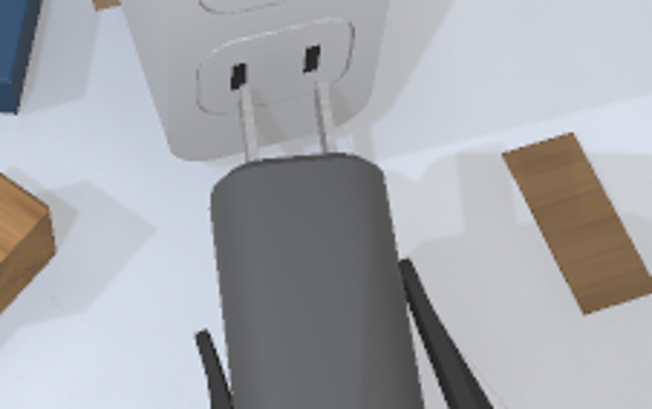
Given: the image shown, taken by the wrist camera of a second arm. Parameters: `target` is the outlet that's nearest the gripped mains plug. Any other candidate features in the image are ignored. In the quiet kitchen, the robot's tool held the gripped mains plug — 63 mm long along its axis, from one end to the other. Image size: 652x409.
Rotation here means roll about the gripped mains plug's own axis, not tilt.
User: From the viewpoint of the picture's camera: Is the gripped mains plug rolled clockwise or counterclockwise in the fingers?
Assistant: clockwise
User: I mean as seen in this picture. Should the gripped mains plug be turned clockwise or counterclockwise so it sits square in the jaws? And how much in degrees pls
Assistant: 11° counterclockwise
